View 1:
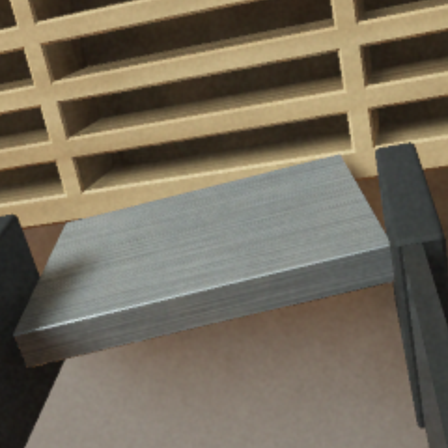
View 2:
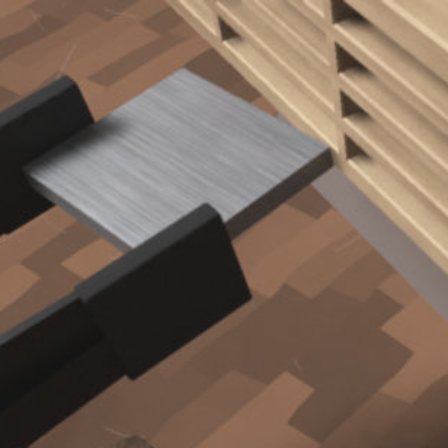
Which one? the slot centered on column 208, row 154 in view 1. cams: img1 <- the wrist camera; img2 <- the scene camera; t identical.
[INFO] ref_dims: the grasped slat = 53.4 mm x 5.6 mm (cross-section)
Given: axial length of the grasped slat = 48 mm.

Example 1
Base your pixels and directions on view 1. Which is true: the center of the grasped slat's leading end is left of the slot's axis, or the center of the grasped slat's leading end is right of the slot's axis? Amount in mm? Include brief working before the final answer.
Leading end at [204, 202], slot at [208, 154]
Gap along the axis ≈ 5.9 mm
Pushed straight in, it lands at [211, 193]
Its miss has a component of 2.8 px right
Scale that way ≈ 5.03 px/mm
Offset = 2.8 / 5.03 = 0.6 mm
Final answer: 0.6 mm right
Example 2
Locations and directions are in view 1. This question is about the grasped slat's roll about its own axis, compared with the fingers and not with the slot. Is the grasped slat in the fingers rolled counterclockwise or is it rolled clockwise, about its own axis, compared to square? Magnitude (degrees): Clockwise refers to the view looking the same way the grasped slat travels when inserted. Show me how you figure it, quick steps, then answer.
Across its leading end, its midline runs from [71, 235] to [342, 167]
Square in the fingers, that would run from [69, 231] to [343, 172]
So it's rolled about 2° counterclockwise
Final answer: 2 degrees counterclockwise
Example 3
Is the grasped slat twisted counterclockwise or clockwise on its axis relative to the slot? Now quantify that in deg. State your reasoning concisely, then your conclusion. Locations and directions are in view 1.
Across its leading end, its midline runs from [71, 235] to [342, 167]
Matched to the slot, that would run from [69, 230] to [343, 173]
So it's rolled about 2° counterclockwise
Final answer: 2 degrees counterclockwise
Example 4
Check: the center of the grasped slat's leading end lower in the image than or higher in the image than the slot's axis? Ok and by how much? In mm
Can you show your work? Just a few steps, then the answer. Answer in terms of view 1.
Leading end at [204, 202], slot at [208, 154]
Gap along the axis ≈ 5.9 mm
Pushed straight in, it lands at [211, 193]
Its miss has a component of 38.5 px down in the image
Scale that way ≈ 5.03 px/mm
Offset = 38.5 / 5.03 = 7.7 mm
Final answer: 7.7 mm lower
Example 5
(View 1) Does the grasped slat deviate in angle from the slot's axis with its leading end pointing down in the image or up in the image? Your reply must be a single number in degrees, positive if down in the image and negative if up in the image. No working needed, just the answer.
0
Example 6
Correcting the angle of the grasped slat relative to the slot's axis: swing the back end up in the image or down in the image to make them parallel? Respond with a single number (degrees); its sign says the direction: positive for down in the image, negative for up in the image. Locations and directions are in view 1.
0
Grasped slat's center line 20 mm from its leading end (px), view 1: [204, 238]
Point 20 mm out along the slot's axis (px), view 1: [182, 183]
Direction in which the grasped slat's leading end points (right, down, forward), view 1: [-0.02, -0.43, 0.90]
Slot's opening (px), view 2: [274, 80]
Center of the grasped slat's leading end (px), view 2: [255, 114]
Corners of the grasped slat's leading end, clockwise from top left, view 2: [183, 67], [330, 146], [334, 166], [189, 86]
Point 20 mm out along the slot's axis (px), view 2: [198, 111]
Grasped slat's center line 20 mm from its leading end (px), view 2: [190, 157]
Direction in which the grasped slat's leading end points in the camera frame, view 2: [0.69, -0.60, 0.42]
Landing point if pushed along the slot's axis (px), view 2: [276, 105]
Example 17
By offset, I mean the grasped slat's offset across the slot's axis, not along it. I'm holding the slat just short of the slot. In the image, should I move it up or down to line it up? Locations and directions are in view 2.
up
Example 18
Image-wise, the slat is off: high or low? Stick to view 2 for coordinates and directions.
Low
